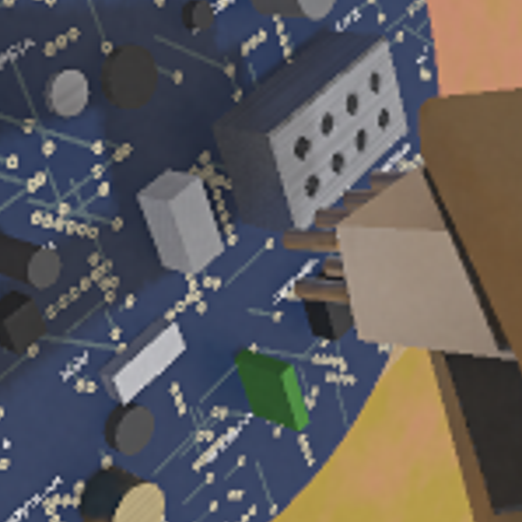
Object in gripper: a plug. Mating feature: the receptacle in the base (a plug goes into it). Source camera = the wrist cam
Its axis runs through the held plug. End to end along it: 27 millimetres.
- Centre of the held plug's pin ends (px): (339, 231)
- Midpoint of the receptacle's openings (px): (346, 132)
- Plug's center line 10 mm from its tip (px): (425, 236)
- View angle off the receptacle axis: 54°
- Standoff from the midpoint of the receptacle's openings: 11.3 mm
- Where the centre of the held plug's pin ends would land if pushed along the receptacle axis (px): (254, 212)
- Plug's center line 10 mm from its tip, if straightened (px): (423, 250)
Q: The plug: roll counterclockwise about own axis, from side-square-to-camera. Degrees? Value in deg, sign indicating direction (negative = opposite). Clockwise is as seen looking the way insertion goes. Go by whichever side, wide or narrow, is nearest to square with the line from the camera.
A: 25
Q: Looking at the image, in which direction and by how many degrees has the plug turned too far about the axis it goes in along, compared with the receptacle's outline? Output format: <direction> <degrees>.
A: clockwise 11
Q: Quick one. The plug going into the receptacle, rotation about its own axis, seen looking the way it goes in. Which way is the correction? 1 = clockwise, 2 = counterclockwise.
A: 2
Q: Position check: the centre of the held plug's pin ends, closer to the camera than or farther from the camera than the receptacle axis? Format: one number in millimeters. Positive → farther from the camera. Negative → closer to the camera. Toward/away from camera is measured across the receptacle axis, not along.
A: -13.9
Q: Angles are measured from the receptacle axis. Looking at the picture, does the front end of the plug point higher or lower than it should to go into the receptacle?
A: lower
